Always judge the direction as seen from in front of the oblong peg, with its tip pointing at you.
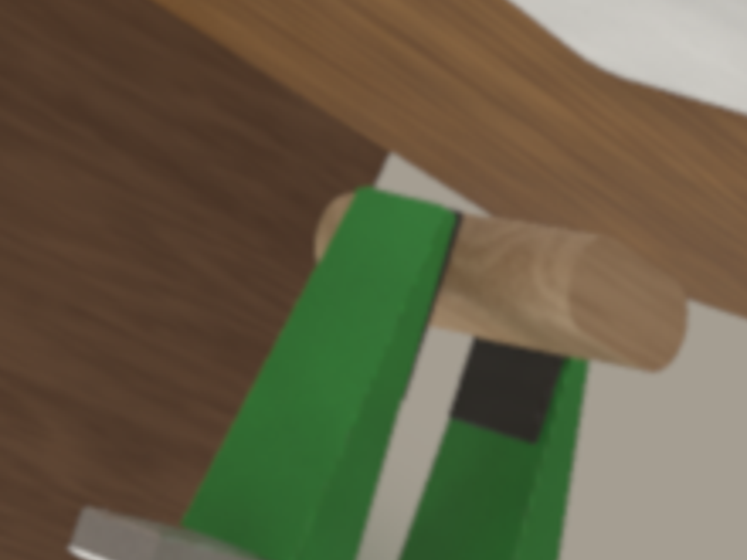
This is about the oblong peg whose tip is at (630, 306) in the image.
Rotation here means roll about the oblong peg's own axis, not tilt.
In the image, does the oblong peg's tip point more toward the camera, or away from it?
toward
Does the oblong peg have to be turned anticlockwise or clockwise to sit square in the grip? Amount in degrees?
anticlockwise, 6°
